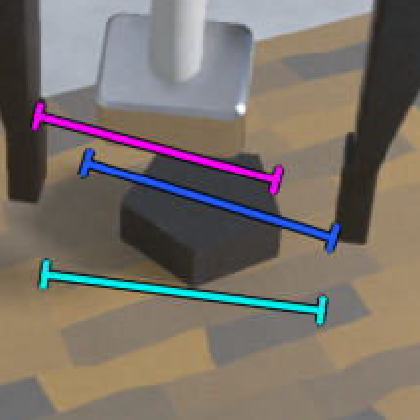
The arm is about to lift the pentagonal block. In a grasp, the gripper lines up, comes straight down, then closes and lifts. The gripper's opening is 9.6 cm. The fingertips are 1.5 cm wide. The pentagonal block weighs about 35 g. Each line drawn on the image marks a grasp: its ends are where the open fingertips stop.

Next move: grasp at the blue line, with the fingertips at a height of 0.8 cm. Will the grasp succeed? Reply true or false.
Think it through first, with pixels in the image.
Open fingertips: [86, 163] and [333, 237]
Way in: clear.
The fingers overlap it by 1.0 cm from their tips.
Width at the pads: 5.2 cm
Once gripped, the pads press on it about 20° from head-on.
Weight: about 35 g
Center of mass: [202, 211], 0.8 cm horizontally from the middle of where it's gripped
The pads can hold that.
Answer: true
